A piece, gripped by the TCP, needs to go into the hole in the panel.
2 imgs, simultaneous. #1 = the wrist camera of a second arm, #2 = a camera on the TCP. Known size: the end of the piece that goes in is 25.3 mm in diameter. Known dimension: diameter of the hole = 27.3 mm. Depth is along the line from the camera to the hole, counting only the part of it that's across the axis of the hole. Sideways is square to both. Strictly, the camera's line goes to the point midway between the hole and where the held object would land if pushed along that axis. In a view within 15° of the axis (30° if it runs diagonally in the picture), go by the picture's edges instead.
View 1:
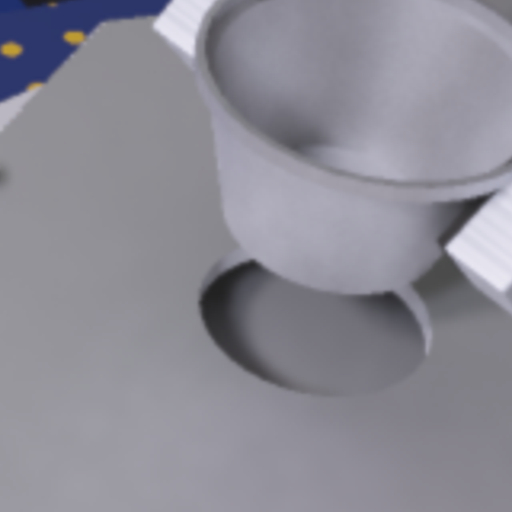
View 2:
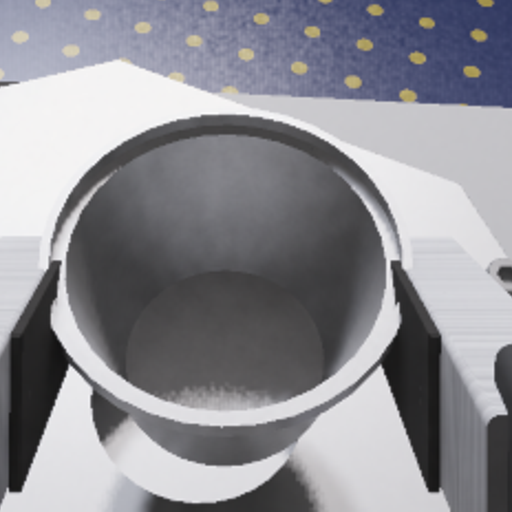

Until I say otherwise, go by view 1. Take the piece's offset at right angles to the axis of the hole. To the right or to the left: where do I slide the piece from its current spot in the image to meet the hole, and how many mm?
To the right, 1 mm
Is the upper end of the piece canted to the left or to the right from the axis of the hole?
Right
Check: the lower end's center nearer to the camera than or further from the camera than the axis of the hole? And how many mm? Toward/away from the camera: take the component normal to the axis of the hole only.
Further, 4 mm
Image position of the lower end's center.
[331, 217]
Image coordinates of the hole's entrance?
[314, 313]
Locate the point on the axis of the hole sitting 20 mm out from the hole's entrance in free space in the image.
[346, 186]
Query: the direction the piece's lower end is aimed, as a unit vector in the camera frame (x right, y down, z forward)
[-0.02, 0.72, 0.69]
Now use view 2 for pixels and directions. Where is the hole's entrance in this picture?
[199, 393]
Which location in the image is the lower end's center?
[224, 360]
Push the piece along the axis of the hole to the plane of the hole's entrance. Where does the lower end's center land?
[219, 412]
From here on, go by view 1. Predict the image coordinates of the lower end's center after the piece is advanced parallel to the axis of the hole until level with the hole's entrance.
[312, 292]
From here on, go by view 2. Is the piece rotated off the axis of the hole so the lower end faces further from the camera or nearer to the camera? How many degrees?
0 deg
